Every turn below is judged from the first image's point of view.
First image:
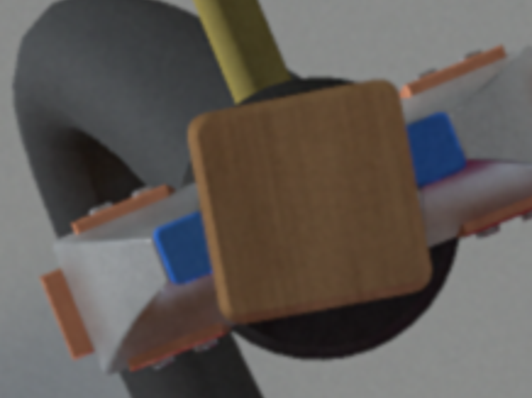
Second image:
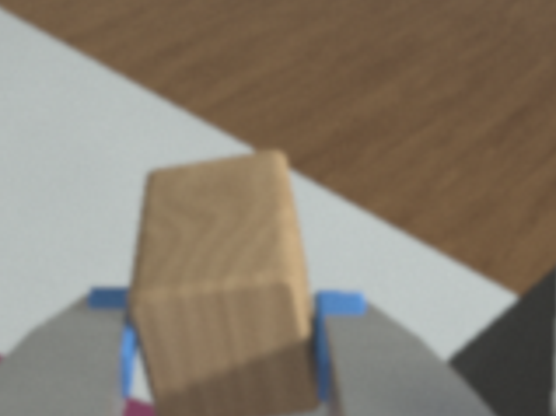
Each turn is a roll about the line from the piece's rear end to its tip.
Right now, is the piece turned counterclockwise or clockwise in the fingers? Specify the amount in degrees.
clockwise, 11 deg

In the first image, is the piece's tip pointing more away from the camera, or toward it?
toward

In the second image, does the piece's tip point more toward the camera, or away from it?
away

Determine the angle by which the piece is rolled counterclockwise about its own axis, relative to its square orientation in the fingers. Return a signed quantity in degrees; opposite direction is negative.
-11
